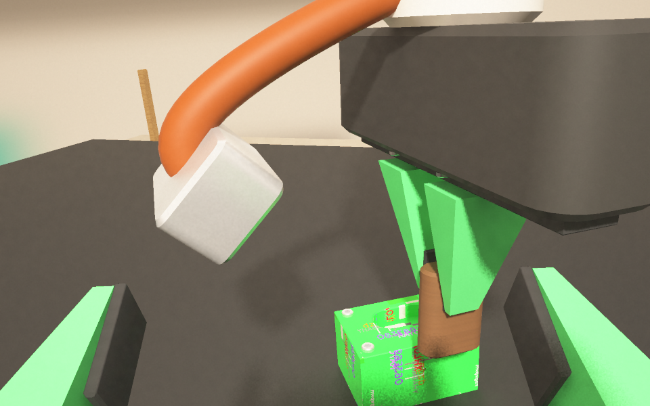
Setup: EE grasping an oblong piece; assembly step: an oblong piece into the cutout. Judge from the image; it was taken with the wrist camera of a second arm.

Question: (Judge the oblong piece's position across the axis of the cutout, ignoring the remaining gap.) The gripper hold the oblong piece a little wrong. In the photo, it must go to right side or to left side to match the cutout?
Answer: Left side

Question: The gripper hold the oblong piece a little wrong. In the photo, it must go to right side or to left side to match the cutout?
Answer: Left side

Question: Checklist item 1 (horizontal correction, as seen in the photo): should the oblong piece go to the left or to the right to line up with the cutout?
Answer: Left

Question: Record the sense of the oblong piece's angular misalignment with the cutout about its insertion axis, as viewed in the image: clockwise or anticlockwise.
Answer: anticlockwise

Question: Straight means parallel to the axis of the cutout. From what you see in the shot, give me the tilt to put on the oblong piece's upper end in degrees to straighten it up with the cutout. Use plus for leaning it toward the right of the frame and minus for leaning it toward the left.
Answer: -2.4°

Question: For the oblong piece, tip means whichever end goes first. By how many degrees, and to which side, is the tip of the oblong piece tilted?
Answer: 2.4° to the left

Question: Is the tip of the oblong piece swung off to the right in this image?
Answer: No.

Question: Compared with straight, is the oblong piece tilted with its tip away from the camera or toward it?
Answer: It's tilted with its tip toward the camera.

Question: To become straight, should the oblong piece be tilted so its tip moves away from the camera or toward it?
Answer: It should be tilted so its tip moves away from the camera.

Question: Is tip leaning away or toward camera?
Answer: toward

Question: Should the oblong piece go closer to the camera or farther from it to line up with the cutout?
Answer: Farther
